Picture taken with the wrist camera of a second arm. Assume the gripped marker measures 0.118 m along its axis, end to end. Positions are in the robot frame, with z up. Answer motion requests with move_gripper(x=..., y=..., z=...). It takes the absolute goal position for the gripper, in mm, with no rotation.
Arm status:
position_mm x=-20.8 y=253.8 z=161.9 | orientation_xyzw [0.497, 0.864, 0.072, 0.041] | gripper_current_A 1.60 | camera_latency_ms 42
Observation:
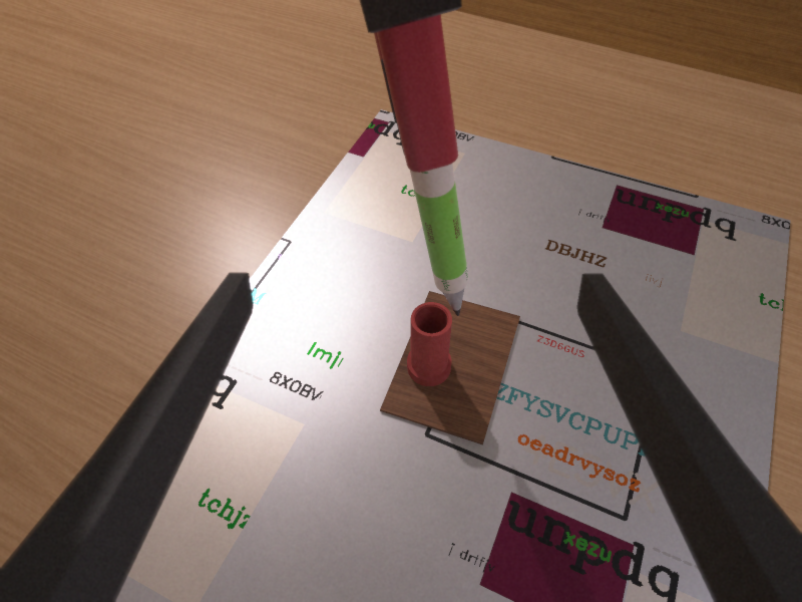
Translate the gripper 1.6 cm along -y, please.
move_gripper(x=-20.8, y=237.8, z=161.9)
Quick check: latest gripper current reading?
1.60 A
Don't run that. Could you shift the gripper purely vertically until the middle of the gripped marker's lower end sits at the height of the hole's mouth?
move_gripper(x=-20.8, y=253.8, z=154.5)
